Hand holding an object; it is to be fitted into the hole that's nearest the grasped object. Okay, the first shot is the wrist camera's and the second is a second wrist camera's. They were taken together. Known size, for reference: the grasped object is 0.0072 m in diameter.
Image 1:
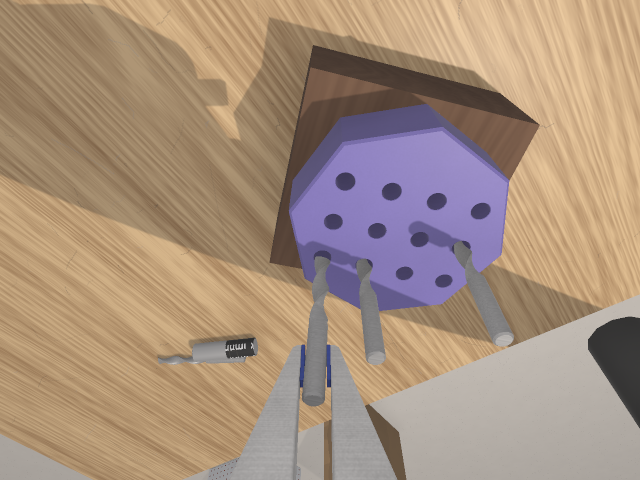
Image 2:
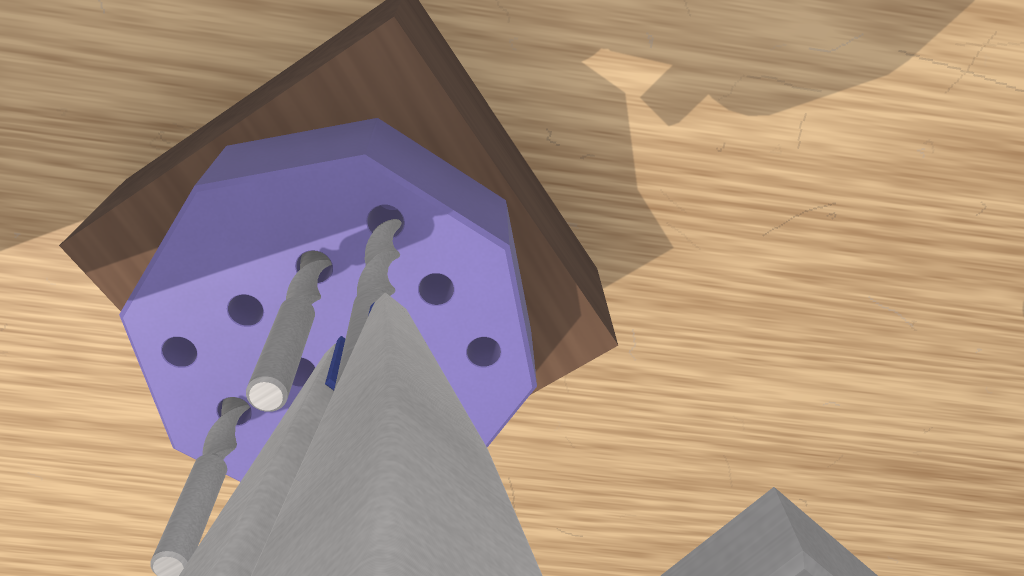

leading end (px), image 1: (322, 259)
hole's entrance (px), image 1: (322, 257)
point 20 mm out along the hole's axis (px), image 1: (322, 286)
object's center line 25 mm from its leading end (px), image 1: (320, 297)
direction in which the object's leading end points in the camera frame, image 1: [0.05, -0.57, 0.82]
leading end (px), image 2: (386, 228)
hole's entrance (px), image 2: (385, 222)
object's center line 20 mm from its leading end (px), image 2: (380, 263)
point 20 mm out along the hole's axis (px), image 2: (376, 259)
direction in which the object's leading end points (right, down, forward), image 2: [-0.06, -0.40, 0.91]
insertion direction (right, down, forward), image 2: [-0.03, -0.43, 0.90]
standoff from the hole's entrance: 2.4 mm
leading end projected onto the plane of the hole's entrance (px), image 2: (387, 224)
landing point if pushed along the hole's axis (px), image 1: (322, 256)

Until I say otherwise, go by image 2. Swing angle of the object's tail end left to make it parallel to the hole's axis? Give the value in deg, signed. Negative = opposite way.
1.0

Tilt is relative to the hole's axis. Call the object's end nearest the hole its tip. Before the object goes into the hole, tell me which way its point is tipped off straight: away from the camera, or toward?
Away

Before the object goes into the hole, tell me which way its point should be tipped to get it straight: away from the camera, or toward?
Toward

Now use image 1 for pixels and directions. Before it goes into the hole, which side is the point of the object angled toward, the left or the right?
It's angled toward the right.
